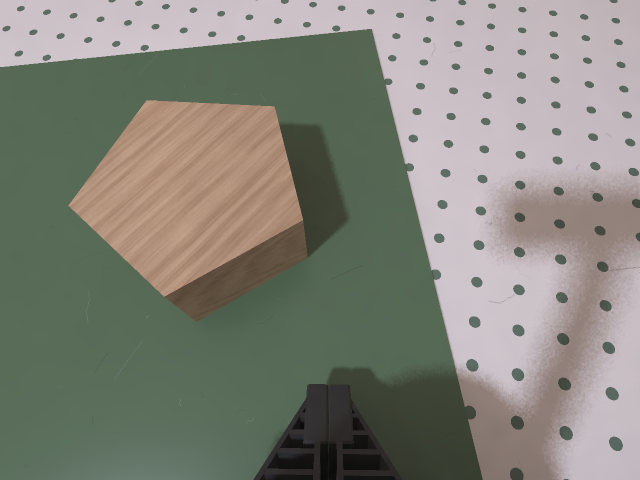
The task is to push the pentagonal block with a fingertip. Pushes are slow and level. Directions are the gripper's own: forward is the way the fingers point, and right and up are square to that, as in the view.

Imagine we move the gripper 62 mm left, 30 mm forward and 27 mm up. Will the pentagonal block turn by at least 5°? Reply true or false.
true

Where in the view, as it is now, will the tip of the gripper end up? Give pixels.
[168, 288]
